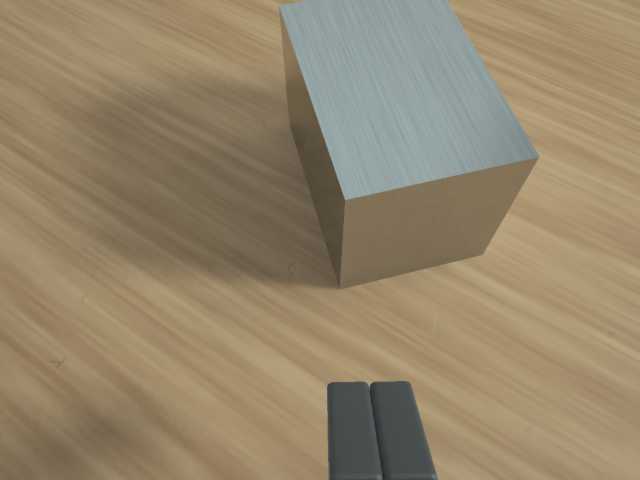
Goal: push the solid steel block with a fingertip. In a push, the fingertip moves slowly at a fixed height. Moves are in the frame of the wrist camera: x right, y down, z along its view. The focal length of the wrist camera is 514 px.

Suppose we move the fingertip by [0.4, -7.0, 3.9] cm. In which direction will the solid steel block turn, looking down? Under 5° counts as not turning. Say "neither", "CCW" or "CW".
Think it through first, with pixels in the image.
The push goes from [368, 405] to [368, 124].
In the image, it goes mostly up.
The center of mass is at [386, 136]. Projected to the push's height, it's at [390, 106].
The push's line passes left of the center of mass.
Pushing up, left of the center of mass, turns it clockwise.
Answer: CW
